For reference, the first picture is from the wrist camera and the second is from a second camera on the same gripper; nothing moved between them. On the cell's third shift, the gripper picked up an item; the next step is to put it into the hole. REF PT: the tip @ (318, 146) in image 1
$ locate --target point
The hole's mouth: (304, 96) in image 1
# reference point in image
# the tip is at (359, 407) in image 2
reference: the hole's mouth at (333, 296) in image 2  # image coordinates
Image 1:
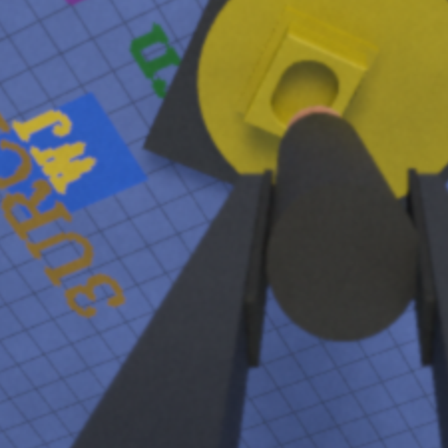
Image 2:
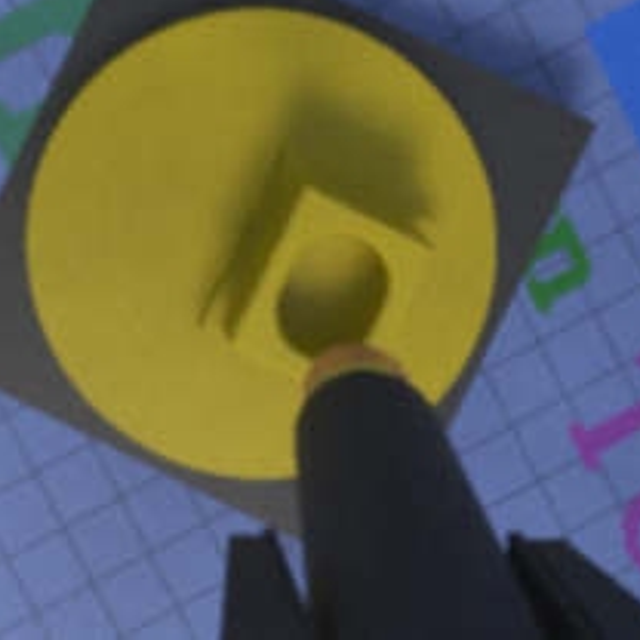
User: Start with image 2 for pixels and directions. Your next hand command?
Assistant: Tilt the item's tail end 5.6° right and 10.4° up in the image, pivoting on its tip. Twist it 36.5° clockwise, as seen from its tail end. Shift the item 3.6 mm right and 2.9 mm up in the image. Then push it straight in.
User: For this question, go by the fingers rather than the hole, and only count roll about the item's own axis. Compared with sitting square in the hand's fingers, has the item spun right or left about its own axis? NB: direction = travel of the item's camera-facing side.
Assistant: Left
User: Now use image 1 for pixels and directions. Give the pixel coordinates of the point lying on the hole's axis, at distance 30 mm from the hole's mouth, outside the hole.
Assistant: (298, 171)
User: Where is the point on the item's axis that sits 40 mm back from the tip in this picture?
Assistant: (340, 242)
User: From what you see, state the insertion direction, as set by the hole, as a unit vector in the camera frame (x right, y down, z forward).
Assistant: [-0.02, -0.42, 0.91]
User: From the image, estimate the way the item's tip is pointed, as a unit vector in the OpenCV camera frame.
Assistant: [-0.12, -0.24, 0.96]
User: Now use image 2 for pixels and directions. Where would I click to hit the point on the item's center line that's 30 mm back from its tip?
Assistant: (415, 617)
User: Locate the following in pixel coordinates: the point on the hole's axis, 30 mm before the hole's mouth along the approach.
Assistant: (403, 396)
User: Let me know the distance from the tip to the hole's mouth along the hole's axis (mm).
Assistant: 26.1 mm
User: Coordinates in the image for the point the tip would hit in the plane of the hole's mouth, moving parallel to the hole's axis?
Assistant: (304, 319)
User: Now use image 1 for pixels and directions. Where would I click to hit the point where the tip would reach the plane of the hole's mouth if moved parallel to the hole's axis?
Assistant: (321, 84)
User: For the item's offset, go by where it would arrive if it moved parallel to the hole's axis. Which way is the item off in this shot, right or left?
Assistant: It's off to the right.
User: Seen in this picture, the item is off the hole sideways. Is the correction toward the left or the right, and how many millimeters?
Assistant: Toward the left, 3.4 mm
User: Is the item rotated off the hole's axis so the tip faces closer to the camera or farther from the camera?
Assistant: Farther
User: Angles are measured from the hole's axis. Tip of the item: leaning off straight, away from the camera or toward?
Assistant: Away
